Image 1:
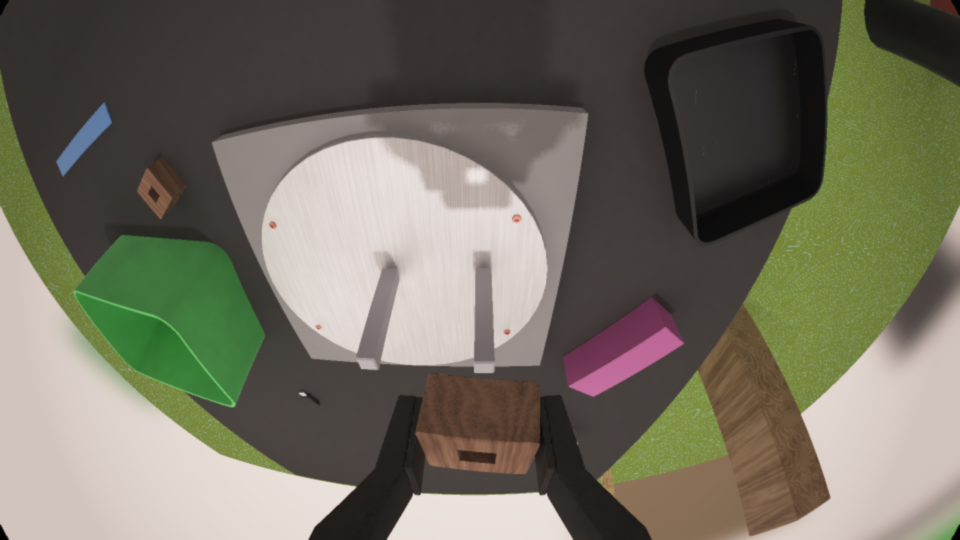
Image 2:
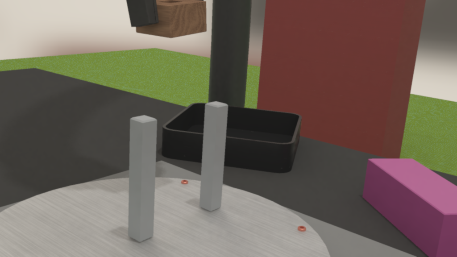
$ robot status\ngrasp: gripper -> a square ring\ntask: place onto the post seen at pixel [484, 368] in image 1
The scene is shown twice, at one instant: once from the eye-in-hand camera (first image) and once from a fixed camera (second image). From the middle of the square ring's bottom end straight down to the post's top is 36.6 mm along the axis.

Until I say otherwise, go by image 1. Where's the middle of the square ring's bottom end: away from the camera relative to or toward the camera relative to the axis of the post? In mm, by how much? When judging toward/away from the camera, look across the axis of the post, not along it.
toward, 38.1 mm

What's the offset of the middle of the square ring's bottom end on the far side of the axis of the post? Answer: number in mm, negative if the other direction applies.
-38.1

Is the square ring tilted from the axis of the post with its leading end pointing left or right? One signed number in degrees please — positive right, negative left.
6

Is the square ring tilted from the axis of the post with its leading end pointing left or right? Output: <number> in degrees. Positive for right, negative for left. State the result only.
6
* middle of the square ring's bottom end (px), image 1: [483, 402]
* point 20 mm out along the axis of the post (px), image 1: [484, 407]
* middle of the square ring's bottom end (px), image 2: [171, 32]
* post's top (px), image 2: [216, 103]
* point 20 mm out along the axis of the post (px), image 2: [218, 69]
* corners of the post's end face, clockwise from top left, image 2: [207, 102], [216, 101], [226, 103], [217, 105]
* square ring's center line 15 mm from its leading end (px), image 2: [170, 6]
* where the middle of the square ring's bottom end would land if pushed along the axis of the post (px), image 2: [169, 91]
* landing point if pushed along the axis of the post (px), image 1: [482, 313]
